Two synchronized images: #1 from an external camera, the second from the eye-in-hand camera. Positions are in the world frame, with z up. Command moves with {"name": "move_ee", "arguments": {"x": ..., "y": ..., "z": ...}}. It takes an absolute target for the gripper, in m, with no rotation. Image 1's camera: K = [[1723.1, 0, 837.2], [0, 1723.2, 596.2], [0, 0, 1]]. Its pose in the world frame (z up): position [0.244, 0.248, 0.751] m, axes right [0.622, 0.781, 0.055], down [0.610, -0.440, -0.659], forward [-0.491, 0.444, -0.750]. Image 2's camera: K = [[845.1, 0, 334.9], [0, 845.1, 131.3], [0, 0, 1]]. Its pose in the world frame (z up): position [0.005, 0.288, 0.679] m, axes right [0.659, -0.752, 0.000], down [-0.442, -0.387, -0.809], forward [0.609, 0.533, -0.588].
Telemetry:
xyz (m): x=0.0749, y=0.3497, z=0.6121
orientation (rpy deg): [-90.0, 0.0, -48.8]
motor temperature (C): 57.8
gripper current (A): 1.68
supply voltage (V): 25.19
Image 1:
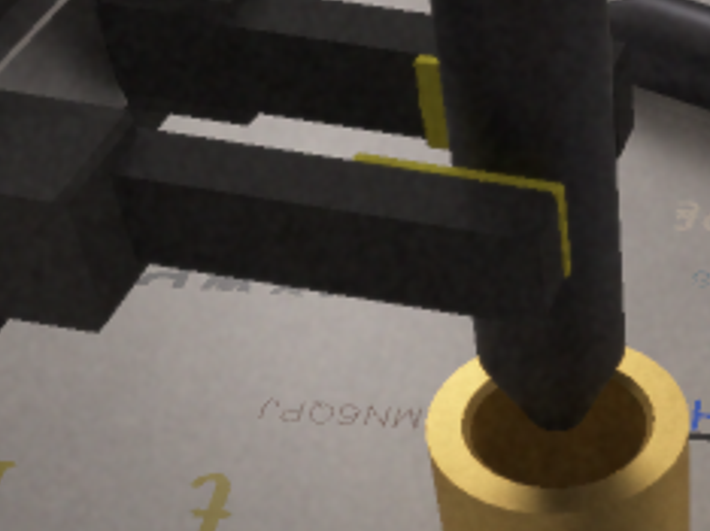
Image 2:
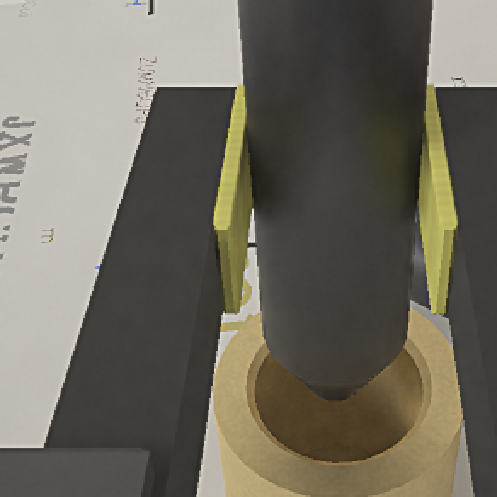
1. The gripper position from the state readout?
x=0.0749, y=0.3497, z=0.6121
